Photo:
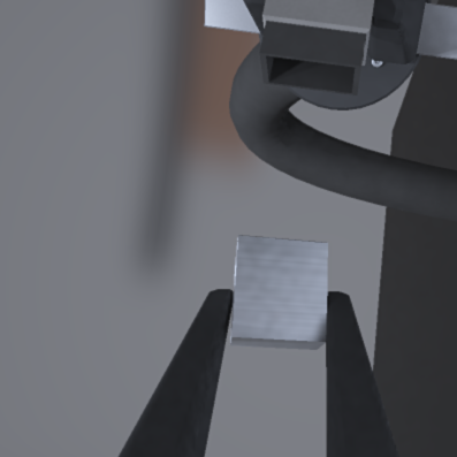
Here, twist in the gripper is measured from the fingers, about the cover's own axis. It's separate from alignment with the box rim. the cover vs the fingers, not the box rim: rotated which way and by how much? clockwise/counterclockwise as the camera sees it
clockwise, 10°
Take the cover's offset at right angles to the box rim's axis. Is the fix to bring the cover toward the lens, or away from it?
Toward the lens, 49 mm.
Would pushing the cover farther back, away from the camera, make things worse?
Yes
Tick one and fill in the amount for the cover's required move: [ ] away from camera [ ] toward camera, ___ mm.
Toward camera, 49 mm
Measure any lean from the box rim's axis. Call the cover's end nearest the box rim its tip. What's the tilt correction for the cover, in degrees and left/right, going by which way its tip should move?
7° right
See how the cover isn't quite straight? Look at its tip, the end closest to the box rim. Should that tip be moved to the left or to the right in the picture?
Right
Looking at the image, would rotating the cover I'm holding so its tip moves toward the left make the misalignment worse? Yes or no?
Yes
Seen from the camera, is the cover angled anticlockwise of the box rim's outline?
No
